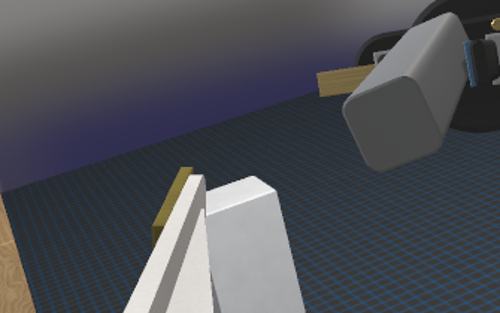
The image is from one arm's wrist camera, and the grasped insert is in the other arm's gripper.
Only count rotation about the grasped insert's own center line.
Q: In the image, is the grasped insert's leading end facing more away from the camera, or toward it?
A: Toward
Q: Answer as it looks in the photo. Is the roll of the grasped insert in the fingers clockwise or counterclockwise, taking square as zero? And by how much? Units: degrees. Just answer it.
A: 14° counterclockwise
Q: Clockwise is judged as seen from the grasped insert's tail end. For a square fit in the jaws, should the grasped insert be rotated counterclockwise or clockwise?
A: Counterclockwise
